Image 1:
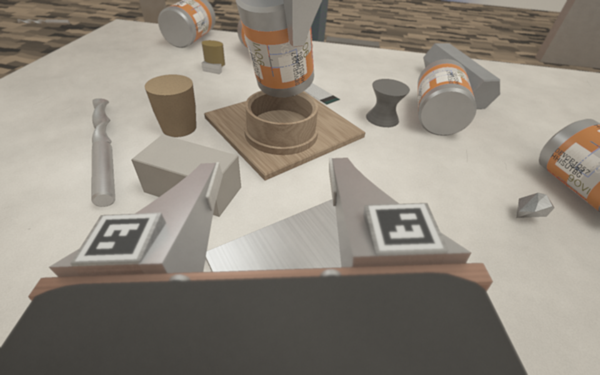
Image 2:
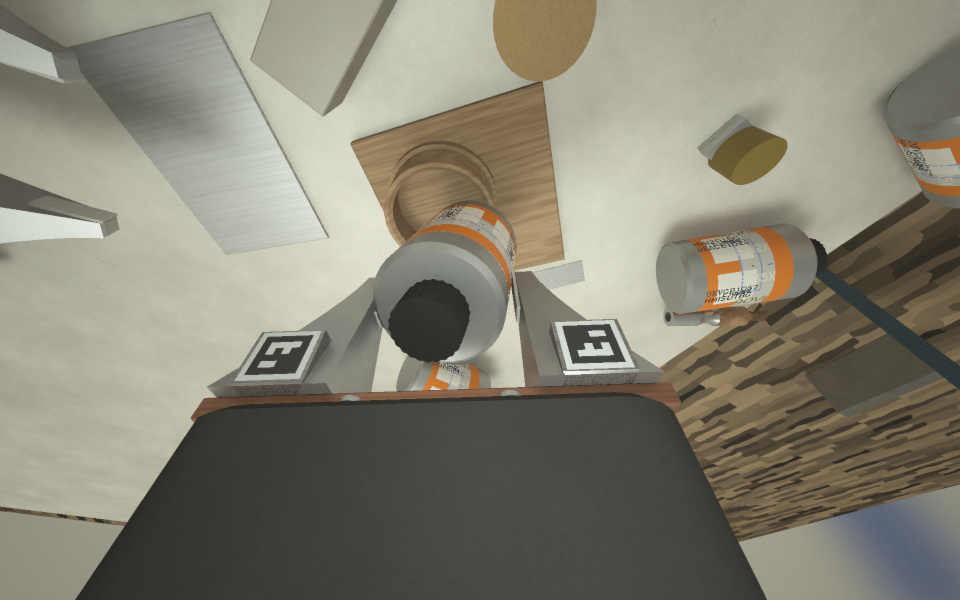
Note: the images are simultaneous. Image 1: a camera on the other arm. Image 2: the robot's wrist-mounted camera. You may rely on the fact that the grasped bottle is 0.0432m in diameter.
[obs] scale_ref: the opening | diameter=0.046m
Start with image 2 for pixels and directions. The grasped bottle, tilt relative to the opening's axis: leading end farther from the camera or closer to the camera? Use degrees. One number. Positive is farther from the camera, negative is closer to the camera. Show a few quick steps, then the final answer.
Leading end at (471, 245)
50 mm back along its center line: (447, 290)
If it were straight, that would be at (471, 318)
The difference has a component of 22.0 px closer to the camera
At about 2.08 px/mm, that's 22.0 / 2.08 = 10.6 mm
Its tail end leans asin(10.6 / 50) = 12° that way, so its leading end points farther from the camera
So: +12
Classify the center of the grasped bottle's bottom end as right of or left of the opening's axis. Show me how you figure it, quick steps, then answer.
Leading end at (471, 245), opening at (439, 218)
Gap along the axis ≈ 11.4 mm
Pushed straight in, it lands at (471, 233)
Its miss has a component of 32.9 px right
Scale that way ≈ 2.02 px/mm
Offset = 32.9 / 2.02 = 16.3 mm
So: right
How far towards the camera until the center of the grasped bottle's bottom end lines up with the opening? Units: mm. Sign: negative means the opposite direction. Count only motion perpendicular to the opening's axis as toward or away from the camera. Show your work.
Image 2: leading end at (471, 245), opening at (439, 218)
Image 1: leading end at (285, 79), opening at (281, 104)
Let g be the gap along the axis, d the offset away from image 2's camera, and s the offset to the right in image 2
s ≈ 16.3 mm
In image 2 it looks 9.6 mm out along the axis: 0.47 g + 0.88 d - 0.09 s = 9.6
In image 1 it looks 18.4 mm out along the axis: 0.88 g + 0.11 d + 0.47 s = 18.4
Solving: g = 11.4 mm, d = 6.5 mm
So: +6.5
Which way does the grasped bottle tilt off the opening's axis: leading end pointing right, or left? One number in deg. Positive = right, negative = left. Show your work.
Leading end at (471, 245)
50 mm back along its center line: (447, 290)
If it were straight, that would be at (471, 318)
The difference has a component of 26.7 px left
At about 2.8 px/mm, that's 26.7 / 2.8 = 9.5 mm
Its tail end leans asin(9.5 / 50) = 11° that way, so its leading end points right
So: +11
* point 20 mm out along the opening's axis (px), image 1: (282, 78)
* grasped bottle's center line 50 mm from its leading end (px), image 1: (275, 13)
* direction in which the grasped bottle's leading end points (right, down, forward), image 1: [0.10, 0.54, 0.84]
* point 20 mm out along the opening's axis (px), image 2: (436, 240)
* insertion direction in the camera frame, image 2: [-0.01, -0.66, 0.75]
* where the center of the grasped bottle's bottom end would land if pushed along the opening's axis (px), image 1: (285, 93)
